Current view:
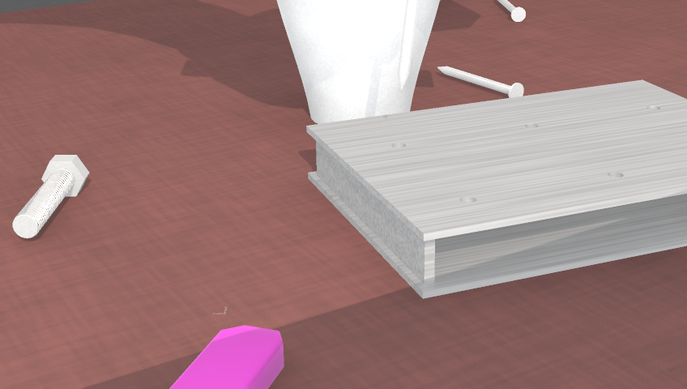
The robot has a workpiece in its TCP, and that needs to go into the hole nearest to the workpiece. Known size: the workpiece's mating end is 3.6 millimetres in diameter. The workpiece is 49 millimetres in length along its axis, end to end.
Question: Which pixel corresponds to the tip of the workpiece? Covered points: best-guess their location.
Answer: (401, 89)
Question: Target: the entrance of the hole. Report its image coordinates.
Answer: (398, 145)
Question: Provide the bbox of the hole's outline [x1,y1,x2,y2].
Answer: [391, 142, 405, 147]
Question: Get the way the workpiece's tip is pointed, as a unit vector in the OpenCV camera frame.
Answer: [-0.10, 0.91, 0.39]
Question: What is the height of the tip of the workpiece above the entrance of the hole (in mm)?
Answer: 18 mm
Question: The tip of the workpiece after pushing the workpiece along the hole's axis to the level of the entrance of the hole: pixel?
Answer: (401, 144)
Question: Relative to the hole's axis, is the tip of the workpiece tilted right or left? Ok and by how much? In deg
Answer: left, 7 degrees
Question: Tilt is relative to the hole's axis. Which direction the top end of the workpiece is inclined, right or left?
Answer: It is inclined to the right.
